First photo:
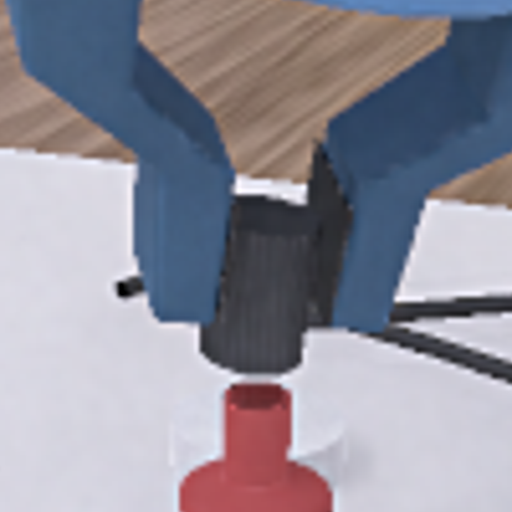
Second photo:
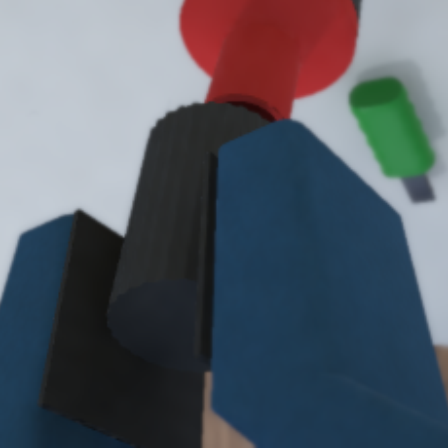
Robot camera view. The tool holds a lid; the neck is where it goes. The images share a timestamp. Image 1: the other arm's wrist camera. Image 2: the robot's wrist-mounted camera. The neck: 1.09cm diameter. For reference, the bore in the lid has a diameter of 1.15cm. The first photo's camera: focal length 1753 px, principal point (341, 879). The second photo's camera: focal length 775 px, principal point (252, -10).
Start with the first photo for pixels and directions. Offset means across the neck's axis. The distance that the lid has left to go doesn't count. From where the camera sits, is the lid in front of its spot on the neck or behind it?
behind
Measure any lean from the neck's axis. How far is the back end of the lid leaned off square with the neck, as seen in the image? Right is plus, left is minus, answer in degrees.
7°
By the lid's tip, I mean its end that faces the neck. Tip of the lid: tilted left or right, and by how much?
Left by 7°
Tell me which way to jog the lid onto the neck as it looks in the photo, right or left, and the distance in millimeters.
Right, 1.2 millimeters
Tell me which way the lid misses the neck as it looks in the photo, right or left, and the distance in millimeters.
Left, 1.2 millimeters
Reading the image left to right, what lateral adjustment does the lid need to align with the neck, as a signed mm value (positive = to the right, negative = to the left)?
+1.2 mm
